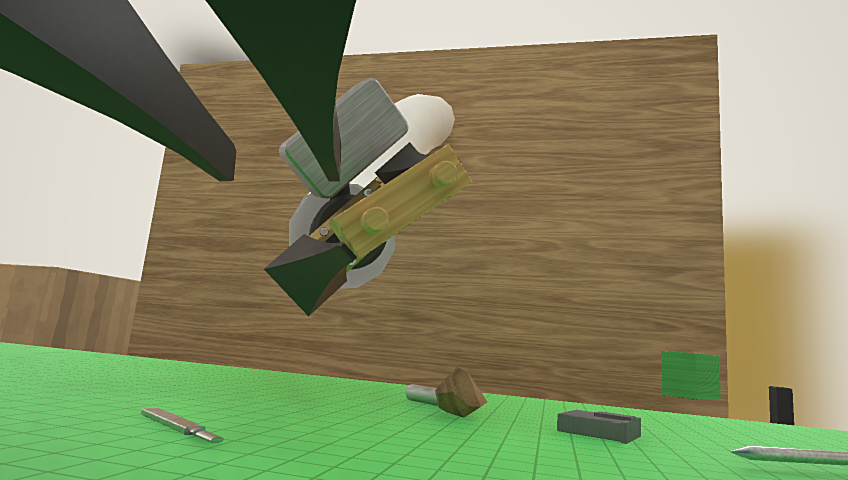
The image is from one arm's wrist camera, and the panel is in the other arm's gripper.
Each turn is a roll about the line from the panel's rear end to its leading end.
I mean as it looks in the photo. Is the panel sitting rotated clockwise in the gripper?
Yes

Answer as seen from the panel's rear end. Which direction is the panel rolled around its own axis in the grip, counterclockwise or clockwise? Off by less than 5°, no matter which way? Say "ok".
Counterclockwise

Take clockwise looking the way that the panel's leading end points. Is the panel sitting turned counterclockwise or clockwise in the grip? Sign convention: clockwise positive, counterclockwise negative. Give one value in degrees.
-8.2
